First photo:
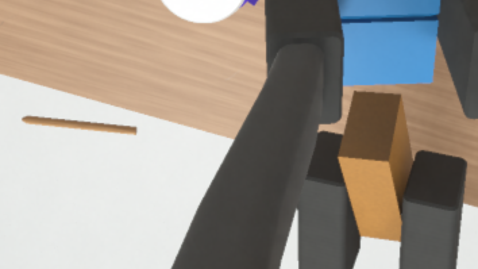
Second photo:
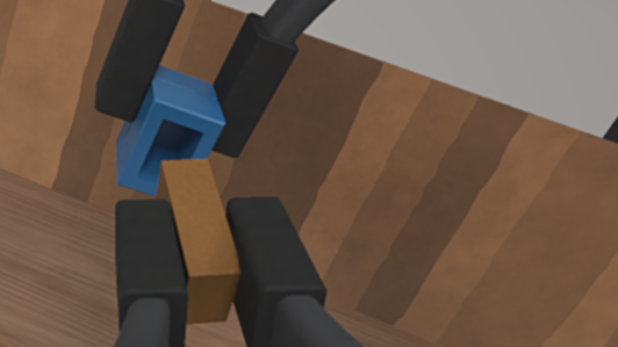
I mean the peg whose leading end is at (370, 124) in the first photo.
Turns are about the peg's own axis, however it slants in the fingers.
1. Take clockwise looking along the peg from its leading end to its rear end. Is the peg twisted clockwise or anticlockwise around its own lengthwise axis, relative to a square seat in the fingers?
Anticlockwise

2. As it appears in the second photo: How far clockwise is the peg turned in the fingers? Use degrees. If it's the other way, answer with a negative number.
3

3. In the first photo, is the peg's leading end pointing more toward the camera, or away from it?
Toward
